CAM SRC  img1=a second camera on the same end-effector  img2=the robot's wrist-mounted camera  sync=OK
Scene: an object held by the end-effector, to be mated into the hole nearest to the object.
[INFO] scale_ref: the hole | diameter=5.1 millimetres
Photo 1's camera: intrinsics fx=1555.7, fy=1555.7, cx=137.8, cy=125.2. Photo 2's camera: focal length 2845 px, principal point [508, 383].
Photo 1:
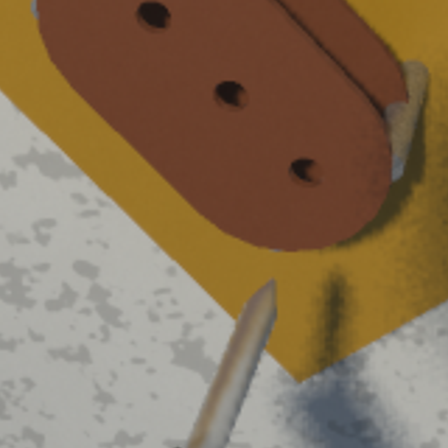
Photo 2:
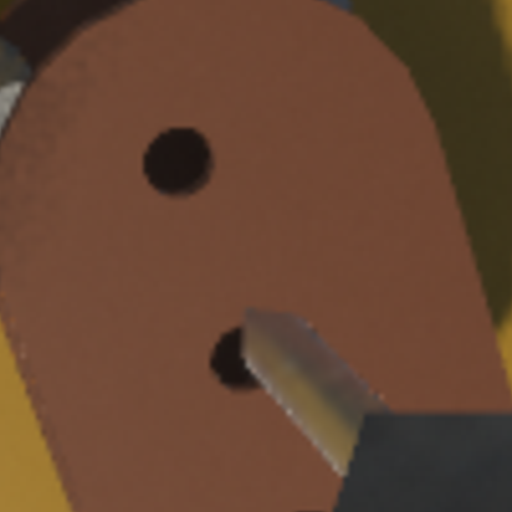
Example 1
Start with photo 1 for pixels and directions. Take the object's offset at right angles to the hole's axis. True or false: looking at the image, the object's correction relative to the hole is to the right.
False
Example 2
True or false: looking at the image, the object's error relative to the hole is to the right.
True
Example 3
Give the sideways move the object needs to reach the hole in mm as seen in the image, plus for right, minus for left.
-1 mm
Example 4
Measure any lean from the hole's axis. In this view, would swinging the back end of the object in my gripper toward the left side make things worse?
Yes
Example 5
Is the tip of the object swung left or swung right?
It's swung right.
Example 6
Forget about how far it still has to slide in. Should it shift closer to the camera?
No
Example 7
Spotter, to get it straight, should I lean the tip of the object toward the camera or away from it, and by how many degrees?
Away from the camera, 1.6°
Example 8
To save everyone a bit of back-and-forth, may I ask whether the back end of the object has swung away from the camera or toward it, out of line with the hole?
Away
